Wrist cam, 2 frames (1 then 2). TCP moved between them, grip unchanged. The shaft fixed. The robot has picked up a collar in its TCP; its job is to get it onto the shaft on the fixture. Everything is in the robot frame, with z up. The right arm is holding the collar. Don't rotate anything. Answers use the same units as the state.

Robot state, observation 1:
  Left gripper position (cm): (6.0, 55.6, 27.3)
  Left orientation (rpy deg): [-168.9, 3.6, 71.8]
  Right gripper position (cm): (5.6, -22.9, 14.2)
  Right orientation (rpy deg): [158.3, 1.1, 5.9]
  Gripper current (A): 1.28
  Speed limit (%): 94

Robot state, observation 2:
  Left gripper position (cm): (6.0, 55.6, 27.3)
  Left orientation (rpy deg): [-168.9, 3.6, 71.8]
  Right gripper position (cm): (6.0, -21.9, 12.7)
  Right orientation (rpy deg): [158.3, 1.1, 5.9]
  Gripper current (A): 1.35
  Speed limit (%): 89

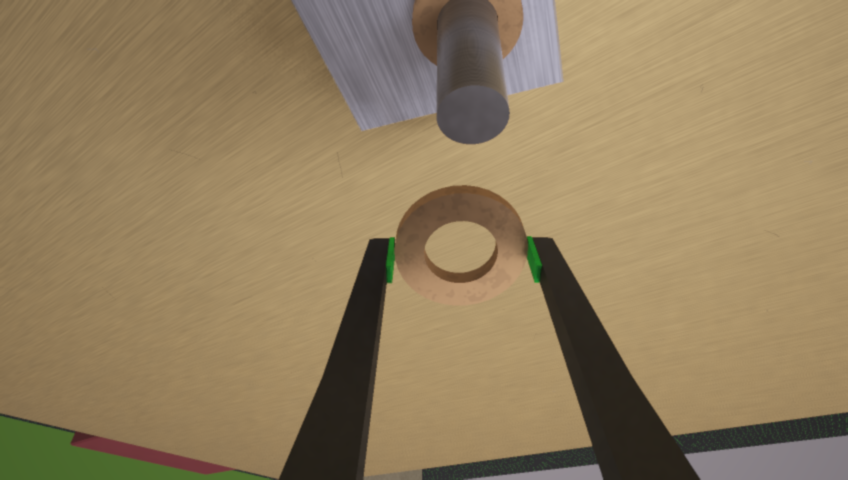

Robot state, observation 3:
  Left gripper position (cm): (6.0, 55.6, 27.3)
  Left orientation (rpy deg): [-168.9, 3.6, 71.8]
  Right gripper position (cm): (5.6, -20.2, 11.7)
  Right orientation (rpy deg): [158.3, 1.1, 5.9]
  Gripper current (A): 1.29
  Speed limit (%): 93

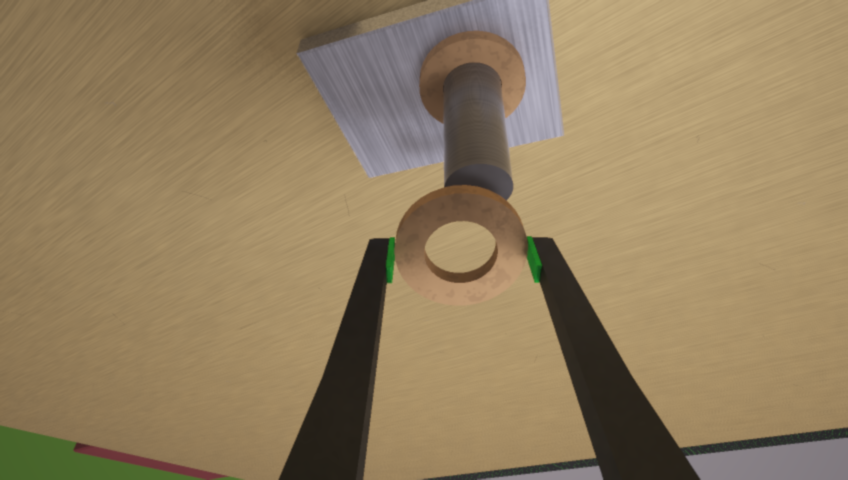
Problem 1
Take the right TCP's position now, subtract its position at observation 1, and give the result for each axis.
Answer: (0.0, 2.7, -2.5)
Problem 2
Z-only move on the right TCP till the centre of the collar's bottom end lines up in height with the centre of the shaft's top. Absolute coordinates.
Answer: (5.6, -20.2, 10.4)
